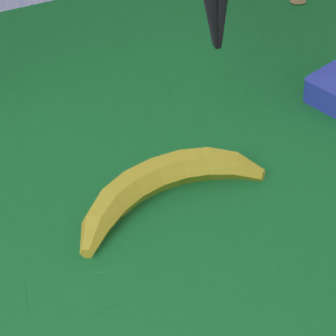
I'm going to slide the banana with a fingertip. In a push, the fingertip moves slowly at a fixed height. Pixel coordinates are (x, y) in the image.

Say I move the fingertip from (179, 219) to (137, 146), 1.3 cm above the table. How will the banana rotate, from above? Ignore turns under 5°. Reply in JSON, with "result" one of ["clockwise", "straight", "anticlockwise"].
{"result": "clockwise"}
